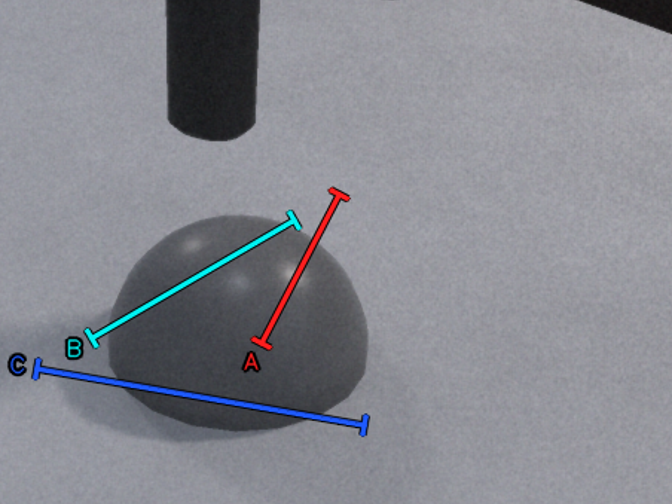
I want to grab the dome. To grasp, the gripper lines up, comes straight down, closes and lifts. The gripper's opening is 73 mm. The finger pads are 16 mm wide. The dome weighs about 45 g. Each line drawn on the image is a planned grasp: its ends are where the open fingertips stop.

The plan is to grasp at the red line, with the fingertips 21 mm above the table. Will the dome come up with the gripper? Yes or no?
No
